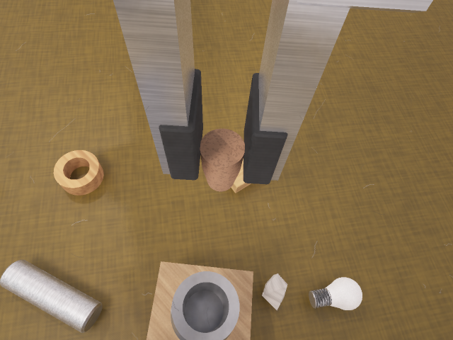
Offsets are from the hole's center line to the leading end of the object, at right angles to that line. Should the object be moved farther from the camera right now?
No
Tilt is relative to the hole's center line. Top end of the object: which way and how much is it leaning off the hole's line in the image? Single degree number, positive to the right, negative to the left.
-2.7°
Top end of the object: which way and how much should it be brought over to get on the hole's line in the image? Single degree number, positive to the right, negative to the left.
2.7°
